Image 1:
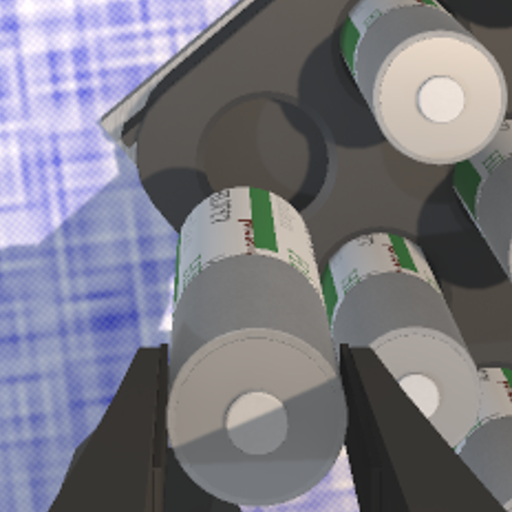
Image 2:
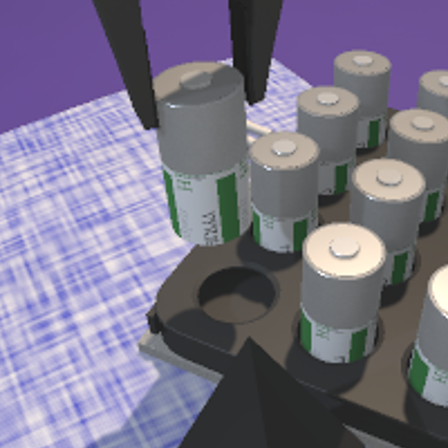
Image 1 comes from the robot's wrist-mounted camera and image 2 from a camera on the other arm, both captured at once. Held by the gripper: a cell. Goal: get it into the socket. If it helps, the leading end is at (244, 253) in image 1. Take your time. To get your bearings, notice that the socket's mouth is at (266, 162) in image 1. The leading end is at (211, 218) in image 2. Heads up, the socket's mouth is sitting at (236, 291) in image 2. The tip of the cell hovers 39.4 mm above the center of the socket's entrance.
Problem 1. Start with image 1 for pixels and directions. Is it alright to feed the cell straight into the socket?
No. Move the cell 7.1 mm right and 1.9 mm to the near side. Then push it straight in.
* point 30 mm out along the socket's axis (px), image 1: (276, 217)
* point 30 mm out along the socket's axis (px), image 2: (230, 229)
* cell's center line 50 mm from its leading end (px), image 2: (196, 81)
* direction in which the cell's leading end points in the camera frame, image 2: [0.05, 0.63, 0.78]
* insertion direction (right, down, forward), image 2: [0.05, 0.64, 0.77]
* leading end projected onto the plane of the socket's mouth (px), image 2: (221, 302)
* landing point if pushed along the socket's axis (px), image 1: (237, 174)

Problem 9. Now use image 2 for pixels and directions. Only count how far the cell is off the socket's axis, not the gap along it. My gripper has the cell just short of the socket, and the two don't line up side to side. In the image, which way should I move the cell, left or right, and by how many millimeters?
Right, 5.7 mm

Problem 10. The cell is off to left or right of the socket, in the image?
Left
